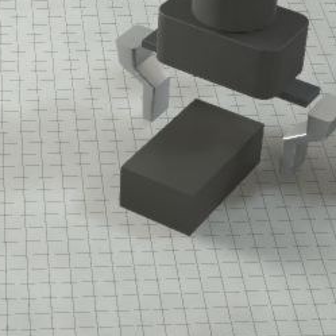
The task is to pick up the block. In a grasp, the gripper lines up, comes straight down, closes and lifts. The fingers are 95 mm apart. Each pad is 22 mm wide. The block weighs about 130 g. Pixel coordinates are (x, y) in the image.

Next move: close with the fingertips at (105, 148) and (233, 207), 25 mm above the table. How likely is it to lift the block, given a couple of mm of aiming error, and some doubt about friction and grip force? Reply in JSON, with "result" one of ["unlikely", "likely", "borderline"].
{"result": "likely"}
